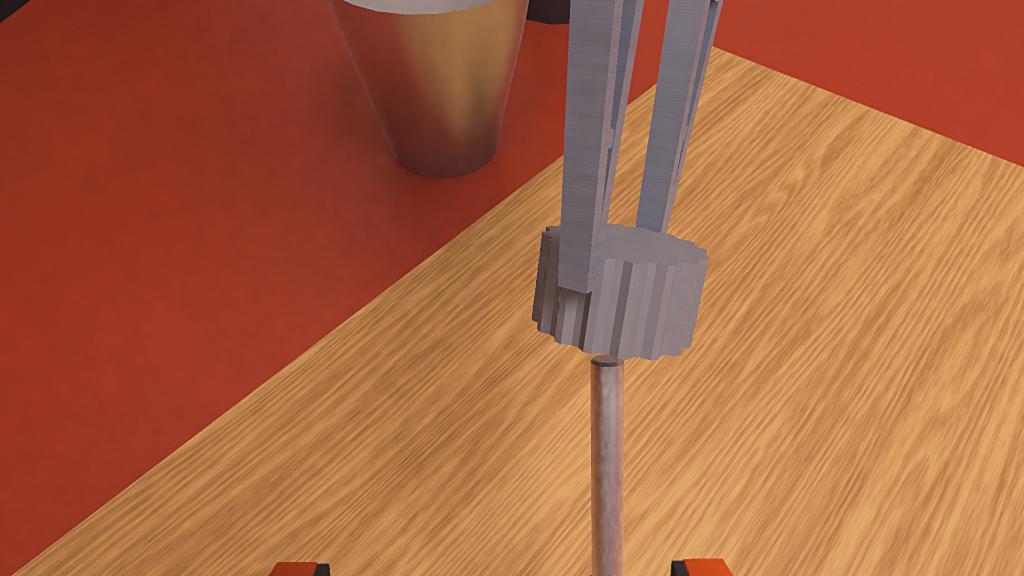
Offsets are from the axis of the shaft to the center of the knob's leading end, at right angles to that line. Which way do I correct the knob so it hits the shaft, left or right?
left
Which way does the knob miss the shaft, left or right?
right
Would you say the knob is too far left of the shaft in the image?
No
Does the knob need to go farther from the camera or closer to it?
Farther from the camera, by 3.9 mm.
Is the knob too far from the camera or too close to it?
Too close to the camera, by 3.9 mm.
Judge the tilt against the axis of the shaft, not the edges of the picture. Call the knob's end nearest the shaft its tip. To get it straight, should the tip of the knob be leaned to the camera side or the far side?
Lean it 5° to the camera side.
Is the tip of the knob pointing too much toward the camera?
No
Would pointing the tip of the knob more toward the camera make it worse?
No
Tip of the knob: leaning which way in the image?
Left
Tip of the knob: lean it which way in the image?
Right
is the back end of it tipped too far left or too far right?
right
